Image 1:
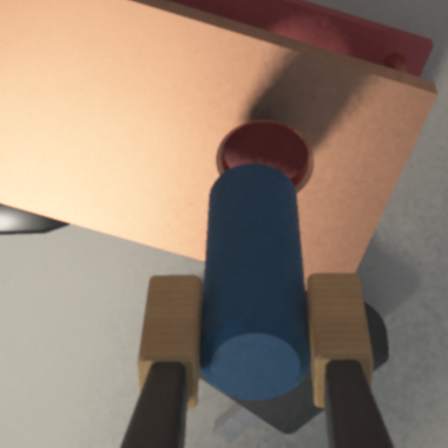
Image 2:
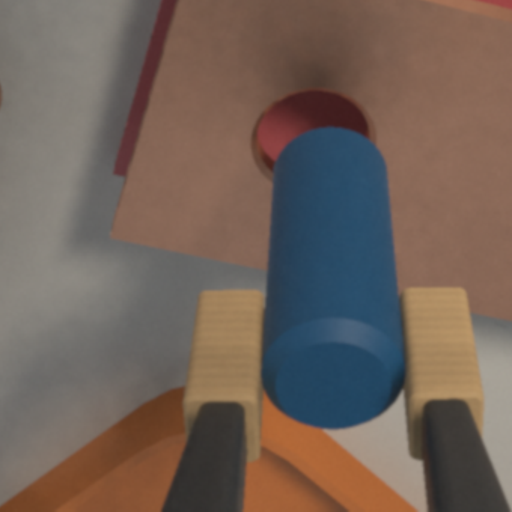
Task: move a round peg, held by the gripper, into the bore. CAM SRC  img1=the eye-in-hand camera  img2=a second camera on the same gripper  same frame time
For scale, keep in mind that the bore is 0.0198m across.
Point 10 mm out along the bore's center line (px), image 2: (317, 176)
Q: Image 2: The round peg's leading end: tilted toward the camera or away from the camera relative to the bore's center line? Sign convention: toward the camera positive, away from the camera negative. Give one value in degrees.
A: 0
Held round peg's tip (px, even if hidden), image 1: (252, 194)
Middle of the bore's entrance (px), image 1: (264, 162)
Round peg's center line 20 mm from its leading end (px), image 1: (253, 257)
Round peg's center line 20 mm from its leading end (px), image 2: (331, 247)
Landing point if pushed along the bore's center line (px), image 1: (255, 167)
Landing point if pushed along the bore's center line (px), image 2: (326, 134)
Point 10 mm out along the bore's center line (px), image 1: (262, 189)
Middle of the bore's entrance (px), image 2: (313, 142)
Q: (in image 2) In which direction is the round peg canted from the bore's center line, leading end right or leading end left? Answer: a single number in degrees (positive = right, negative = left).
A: 3
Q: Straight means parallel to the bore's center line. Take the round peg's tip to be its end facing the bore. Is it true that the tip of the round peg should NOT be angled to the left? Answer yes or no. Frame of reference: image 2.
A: no
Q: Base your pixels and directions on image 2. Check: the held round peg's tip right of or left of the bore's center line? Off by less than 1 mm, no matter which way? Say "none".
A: Right
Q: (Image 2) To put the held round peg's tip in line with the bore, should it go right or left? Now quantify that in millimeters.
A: 2.3 mm left
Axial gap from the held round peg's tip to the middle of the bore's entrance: 10.1 mm
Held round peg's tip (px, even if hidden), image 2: (330, 168)
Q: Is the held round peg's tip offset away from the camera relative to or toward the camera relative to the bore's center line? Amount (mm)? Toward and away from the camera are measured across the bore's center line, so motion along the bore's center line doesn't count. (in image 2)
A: 1.3 mm toward
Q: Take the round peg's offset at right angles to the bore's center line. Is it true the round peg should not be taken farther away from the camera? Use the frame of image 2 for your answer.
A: No
